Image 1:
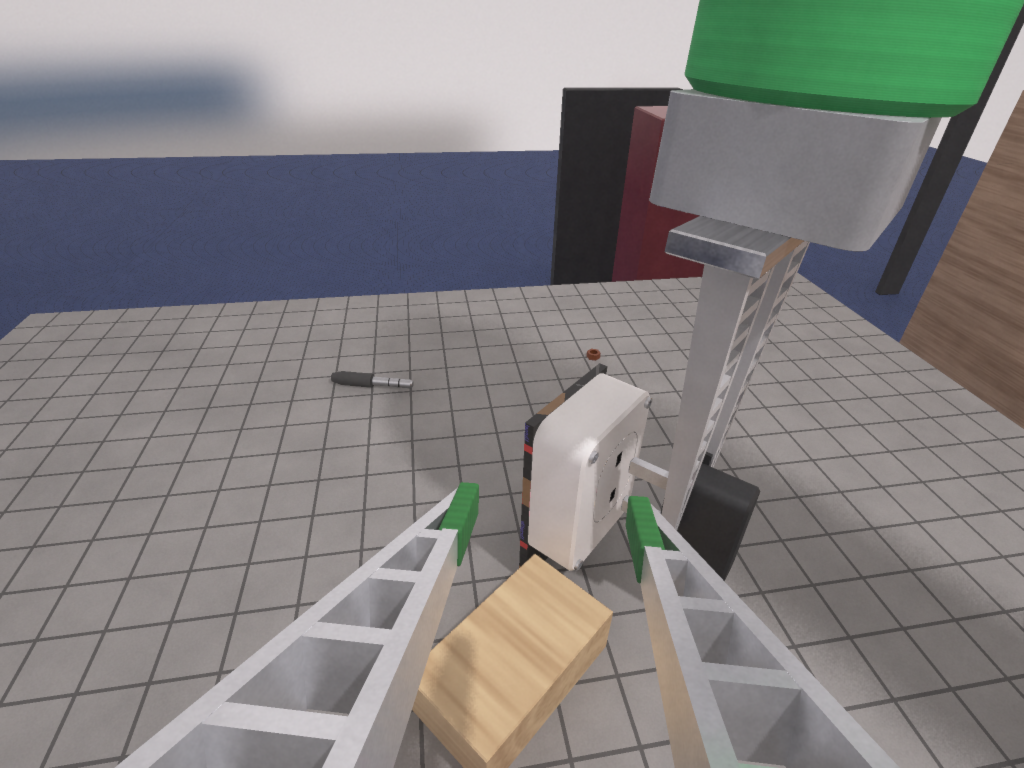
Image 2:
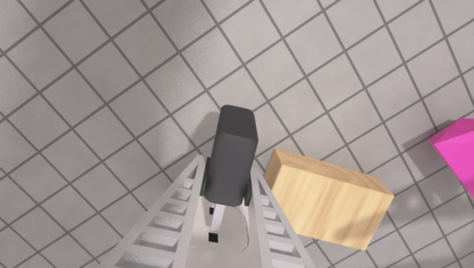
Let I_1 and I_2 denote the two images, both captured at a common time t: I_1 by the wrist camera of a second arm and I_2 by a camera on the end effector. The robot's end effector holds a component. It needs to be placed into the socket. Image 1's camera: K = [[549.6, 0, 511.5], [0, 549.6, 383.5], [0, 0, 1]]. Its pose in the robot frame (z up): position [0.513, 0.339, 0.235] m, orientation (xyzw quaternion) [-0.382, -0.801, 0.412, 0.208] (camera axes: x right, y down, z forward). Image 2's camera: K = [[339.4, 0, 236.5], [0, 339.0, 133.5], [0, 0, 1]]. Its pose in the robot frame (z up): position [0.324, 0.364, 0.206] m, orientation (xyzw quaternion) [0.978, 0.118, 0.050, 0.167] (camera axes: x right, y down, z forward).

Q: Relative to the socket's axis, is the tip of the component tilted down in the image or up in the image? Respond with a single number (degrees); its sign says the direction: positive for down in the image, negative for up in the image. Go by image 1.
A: 1.8

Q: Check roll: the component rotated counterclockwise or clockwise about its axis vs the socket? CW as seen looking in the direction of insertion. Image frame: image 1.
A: clockwise
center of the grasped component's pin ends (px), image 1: [626, 483]
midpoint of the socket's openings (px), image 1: [615, 477]
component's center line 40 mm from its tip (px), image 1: [717, 526]
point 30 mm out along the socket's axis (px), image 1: [679, 510]
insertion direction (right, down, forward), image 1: [-0.78, -0.37, 0.50]
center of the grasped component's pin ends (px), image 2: [216, 214]
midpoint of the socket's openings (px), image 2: [213, 223]
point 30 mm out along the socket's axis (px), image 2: [227, 170]
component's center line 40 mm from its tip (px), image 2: [233, 139]
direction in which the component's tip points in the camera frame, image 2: [-0.22, 0.92, 0.33]
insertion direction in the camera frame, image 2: [-0.25, 0.92, 0.32]
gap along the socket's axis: 6 mm
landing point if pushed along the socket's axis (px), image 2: [213, 223]
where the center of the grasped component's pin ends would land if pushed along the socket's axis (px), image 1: [615, 477]

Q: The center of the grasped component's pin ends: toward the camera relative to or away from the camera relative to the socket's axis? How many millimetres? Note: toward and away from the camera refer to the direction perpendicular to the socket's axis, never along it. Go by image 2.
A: 0 mm

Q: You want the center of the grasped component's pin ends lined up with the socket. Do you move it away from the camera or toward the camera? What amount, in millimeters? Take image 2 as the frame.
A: 0 mm

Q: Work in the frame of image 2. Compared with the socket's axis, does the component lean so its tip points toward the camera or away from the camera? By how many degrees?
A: away, 1.0 degrees

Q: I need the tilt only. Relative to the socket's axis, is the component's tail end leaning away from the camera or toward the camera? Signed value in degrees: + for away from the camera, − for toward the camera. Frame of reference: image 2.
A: -1.0
